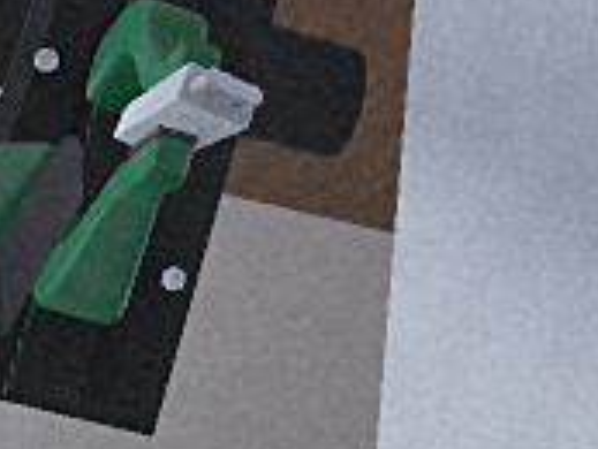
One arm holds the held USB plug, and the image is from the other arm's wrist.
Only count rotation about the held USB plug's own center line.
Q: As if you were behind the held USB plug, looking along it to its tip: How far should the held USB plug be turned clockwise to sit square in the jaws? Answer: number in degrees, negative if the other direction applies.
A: 5
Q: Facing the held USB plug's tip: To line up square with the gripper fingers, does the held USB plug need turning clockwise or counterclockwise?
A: counterclockwise
